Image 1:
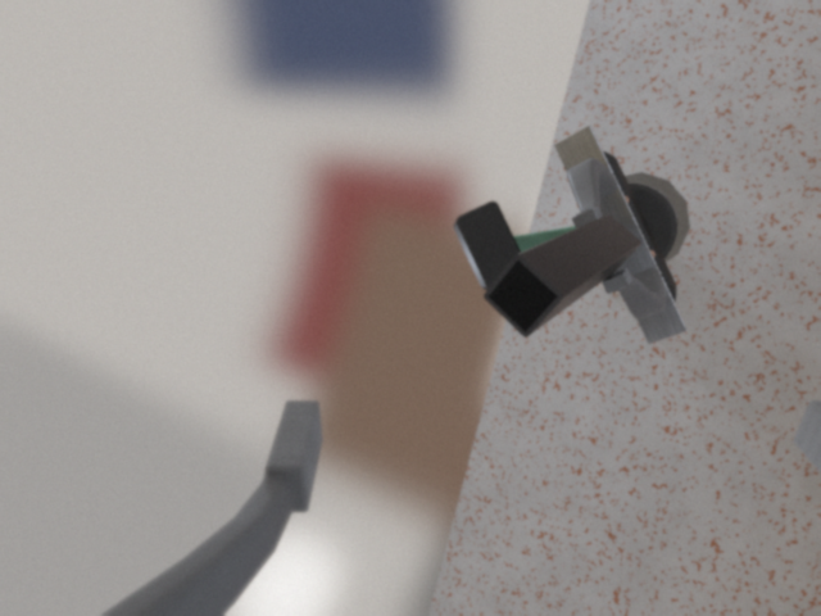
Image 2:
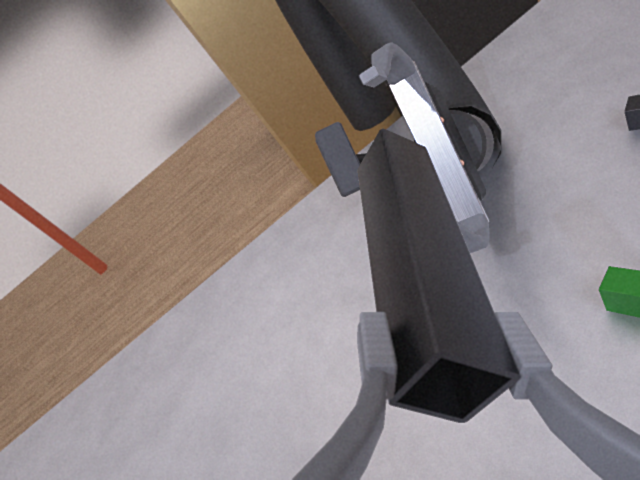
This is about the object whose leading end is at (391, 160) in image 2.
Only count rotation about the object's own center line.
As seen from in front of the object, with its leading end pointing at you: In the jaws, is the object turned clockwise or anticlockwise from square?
Anticlockwise

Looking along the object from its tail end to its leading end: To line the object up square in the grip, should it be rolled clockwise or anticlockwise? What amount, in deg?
24° anticlockwise

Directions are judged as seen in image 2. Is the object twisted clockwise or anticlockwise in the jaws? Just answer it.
Clockwise
